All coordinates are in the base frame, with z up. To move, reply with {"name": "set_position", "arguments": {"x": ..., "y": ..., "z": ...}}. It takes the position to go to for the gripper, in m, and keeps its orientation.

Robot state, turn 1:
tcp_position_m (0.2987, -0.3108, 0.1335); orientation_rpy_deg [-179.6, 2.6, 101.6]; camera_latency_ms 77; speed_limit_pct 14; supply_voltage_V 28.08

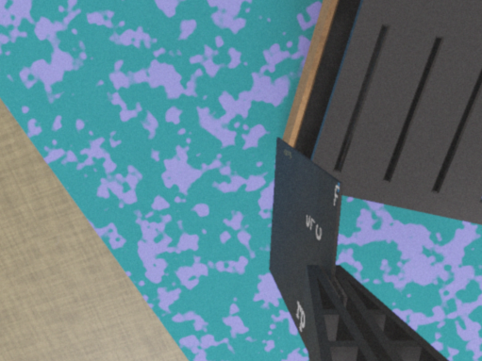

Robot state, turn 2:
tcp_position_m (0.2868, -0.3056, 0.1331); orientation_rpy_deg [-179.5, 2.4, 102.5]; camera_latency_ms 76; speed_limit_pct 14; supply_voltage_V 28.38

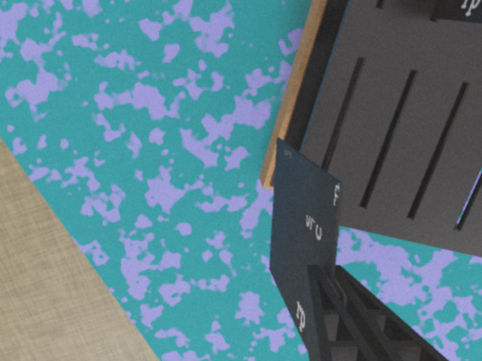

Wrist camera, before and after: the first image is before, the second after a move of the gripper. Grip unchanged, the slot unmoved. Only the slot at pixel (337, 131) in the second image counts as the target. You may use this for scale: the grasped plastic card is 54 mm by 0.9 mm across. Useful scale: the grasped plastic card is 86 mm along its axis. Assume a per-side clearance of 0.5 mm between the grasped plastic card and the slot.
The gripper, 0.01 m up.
{"name": "set_position", "arguments": {"x": 0.2868, "y": -0.3056, "z": 0.1431}}
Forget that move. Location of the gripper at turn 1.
(0.2987, -0.3108, 0.1335)
